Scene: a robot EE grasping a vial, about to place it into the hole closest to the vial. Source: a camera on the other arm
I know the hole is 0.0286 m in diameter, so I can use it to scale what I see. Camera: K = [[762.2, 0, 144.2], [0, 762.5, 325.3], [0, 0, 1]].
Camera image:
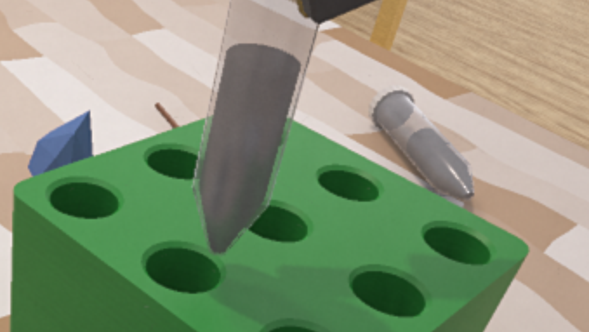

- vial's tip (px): x=217, y=250
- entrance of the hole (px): x=183, y=266
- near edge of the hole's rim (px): x=178, y=288
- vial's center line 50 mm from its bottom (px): x=247, y=124
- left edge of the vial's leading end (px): x=208, y=248
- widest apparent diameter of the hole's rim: 76 px
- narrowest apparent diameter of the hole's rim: 44 px
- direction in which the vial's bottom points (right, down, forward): [-0.13, 0.75, 0.65]
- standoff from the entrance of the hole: 10.6 mm
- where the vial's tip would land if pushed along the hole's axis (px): x=211, y=273

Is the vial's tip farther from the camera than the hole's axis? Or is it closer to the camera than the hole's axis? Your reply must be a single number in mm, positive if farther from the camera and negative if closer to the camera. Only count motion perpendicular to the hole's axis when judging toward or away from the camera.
-0.9

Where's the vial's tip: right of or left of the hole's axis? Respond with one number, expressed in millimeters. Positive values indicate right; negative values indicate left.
10.8

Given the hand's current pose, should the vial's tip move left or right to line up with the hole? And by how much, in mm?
left, 10.8 mm

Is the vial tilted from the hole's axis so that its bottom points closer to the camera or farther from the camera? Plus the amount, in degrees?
0 degrees
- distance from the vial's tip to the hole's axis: 10.8 mm
